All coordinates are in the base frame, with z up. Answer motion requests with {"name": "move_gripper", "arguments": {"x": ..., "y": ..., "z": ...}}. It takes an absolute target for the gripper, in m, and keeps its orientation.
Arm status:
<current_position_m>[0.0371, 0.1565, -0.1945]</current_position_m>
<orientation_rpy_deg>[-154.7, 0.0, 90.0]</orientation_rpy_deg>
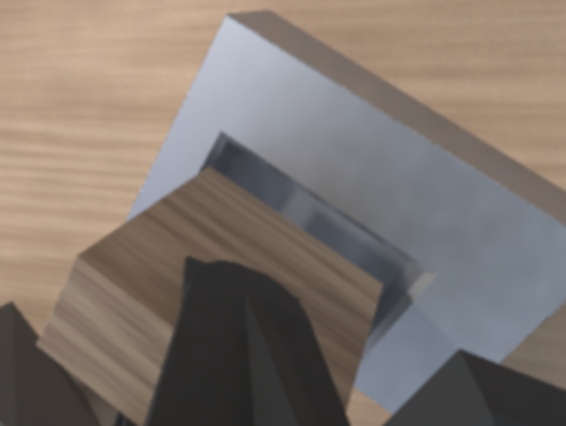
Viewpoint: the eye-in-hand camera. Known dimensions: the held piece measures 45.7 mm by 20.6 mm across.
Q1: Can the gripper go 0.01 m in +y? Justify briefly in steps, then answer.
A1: Now at [0.0371, 0.1565, -0.1945]
Move by [0.0000, 0.0100, 0.0000]
x: 0.0371 + 0.0000 = 0.0371
y: 0.1565 + 0.0100 = 0.1665
z: -0.1945 + 0.0000 = -0.1945
Final answer: {"name": "move_gripper", "arguments": {"x": 0.0371, "y": 0.1665, "z": -0.1945}}
